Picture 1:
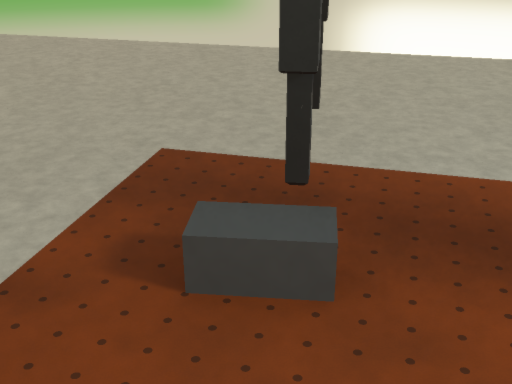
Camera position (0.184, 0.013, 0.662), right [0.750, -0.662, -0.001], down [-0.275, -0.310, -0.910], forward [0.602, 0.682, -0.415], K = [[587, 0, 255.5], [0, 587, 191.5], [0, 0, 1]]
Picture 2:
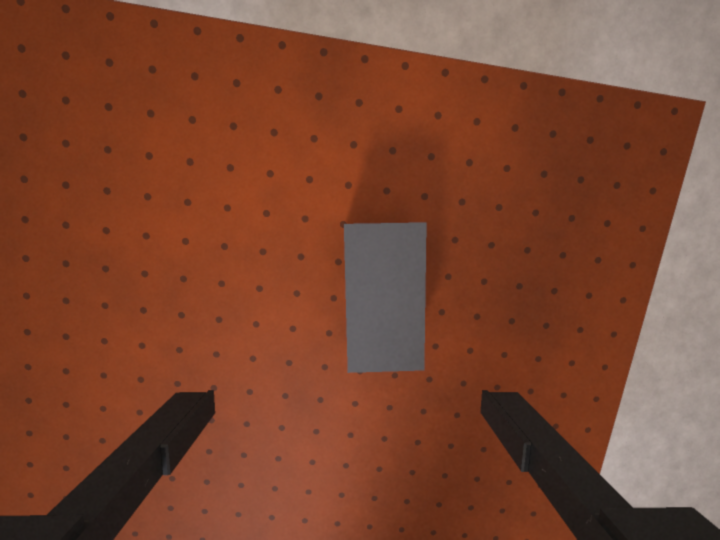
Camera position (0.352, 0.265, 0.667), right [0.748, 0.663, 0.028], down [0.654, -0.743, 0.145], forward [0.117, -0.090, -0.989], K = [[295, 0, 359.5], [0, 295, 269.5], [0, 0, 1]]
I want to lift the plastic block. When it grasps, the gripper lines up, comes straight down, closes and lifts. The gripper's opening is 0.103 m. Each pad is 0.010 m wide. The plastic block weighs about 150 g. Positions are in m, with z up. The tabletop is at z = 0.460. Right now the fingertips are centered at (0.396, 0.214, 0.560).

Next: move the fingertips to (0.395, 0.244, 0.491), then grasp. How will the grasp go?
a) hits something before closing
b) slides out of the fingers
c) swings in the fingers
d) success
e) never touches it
d

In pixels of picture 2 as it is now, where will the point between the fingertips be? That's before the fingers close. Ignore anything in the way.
(382, 299)

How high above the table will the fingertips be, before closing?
0.031 m
